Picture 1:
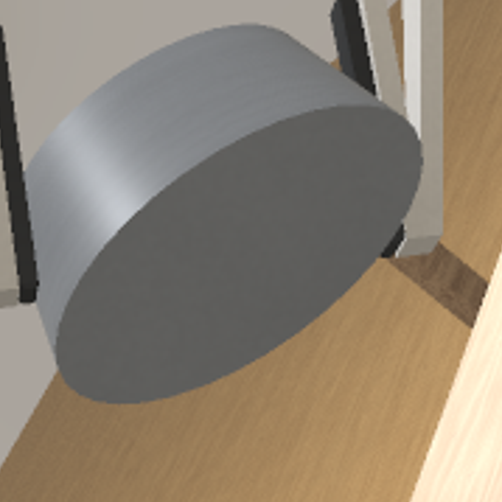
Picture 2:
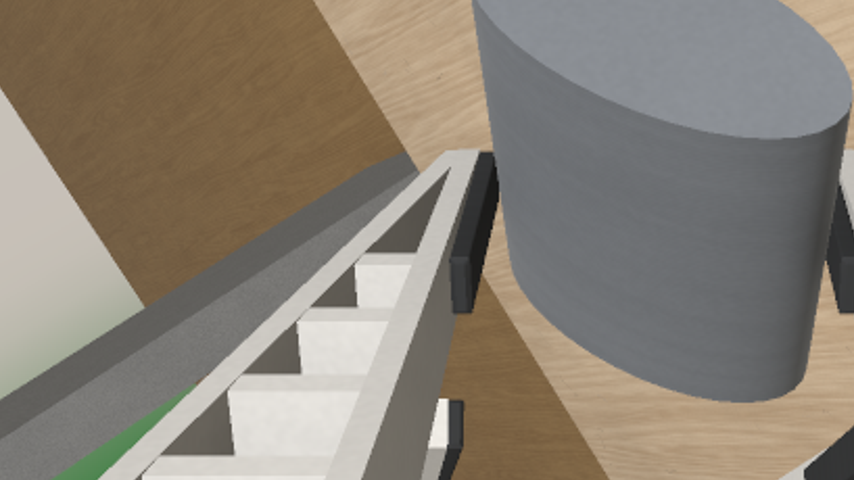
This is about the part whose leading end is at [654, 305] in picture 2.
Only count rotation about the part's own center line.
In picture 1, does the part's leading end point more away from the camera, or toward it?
toward
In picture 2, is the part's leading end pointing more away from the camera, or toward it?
away
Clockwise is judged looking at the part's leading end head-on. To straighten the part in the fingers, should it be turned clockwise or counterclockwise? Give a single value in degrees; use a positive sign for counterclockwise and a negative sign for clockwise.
-30.1
